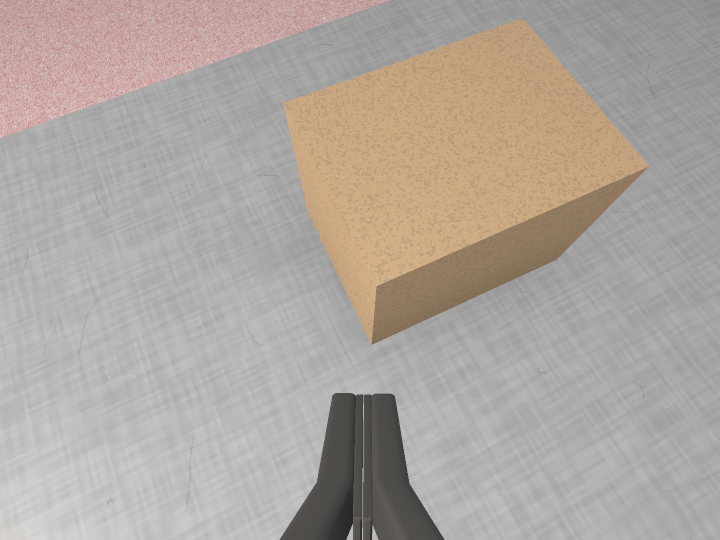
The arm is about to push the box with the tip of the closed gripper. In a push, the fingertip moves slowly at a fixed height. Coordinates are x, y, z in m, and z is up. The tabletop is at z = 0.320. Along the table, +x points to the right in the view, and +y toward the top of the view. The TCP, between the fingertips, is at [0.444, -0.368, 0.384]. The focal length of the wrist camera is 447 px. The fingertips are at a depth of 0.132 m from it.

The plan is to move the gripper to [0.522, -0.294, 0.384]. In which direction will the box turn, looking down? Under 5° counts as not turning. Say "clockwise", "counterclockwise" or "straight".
counterclockwise

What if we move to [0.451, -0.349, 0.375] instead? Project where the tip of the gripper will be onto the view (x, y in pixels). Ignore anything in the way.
[386, 356]

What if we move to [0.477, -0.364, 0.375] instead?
[469, 403]
